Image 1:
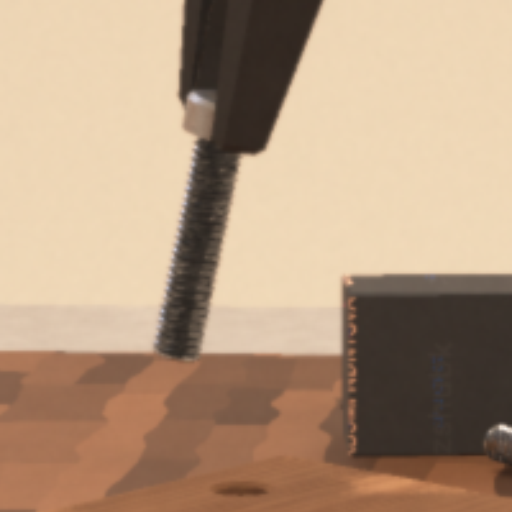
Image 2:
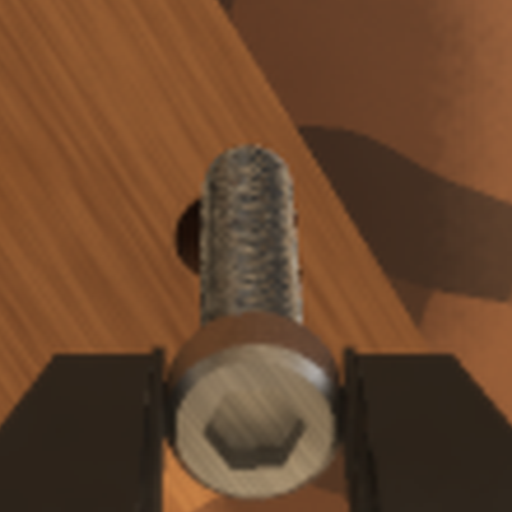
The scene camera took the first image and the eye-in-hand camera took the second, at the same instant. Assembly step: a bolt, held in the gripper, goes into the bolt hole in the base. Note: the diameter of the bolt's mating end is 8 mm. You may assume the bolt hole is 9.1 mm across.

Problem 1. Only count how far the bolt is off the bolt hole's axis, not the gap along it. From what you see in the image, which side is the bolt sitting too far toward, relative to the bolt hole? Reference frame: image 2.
The left
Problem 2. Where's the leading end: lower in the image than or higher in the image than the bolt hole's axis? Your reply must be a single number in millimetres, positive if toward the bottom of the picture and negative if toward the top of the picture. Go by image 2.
-11
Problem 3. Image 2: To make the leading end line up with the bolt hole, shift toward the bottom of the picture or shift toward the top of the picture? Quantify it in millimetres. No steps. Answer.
Down, 11 mm
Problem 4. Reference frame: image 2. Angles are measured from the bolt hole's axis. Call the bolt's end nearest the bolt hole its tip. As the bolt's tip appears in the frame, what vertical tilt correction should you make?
Tip tilted down
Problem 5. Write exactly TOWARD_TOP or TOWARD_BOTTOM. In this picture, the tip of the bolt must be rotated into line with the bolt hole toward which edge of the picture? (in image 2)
TOWARD_BOTTOM
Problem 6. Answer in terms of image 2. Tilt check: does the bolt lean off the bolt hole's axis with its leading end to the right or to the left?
Right
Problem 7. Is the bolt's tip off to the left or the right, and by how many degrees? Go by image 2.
The right, 10°
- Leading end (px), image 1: (175, 354)
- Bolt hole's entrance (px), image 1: (241, 488)
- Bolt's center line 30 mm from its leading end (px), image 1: (213, 174)
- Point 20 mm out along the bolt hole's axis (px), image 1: (240, 368)
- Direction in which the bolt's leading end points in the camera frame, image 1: [-0.23, 0.90, 0.36]
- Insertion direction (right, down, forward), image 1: [-0.01, 0.96, 0.26]
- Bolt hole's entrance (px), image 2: (220, 238)
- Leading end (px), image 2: (247, 184)
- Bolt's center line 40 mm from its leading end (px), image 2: (254, 415)
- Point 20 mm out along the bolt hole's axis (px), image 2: (259, 295)
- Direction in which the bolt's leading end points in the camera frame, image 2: [0.00, -0.41, 0.91]
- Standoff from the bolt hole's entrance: 23 mm
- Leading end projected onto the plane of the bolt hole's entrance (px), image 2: (202, 130)
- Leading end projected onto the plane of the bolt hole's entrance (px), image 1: (178, 495)
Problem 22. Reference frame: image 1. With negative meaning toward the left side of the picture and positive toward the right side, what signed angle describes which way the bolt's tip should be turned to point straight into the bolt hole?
+12°
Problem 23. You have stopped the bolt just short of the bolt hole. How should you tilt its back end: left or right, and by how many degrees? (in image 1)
Left, 12°
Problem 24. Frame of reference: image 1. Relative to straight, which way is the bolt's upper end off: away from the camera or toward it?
Its upper end is off toward the camera.
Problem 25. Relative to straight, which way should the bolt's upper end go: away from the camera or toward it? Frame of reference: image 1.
Its upper end should go away from the camera.
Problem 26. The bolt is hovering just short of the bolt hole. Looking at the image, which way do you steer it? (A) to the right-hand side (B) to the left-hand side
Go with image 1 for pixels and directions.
A
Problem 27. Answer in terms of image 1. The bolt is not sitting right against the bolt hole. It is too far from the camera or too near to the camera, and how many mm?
Too near to the camera, by 5 mm.
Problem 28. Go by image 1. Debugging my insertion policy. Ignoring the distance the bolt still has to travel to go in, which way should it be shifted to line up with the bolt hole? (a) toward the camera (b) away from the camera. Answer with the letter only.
b
